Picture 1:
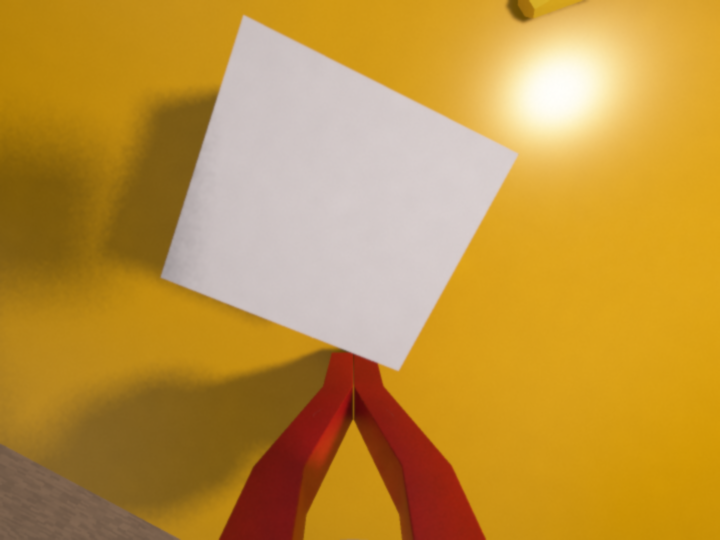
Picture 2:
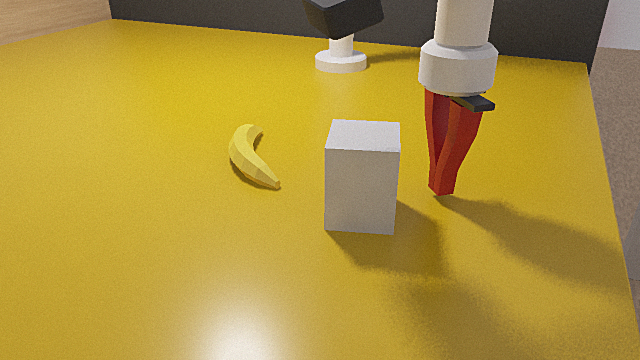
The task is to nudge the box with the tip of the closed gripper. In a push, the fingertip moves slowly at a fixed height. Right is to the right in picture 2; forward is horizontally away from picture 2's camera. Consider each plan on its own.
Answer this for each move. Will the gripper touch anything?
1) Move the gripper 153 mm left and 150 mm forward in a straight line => No
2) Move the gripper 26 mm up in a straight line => No
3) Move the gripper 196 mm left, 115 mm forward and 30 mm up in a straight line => Yes
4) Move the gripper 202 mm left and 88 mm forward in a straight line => Yes
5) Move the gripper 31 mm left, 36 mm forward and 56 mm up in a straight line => No
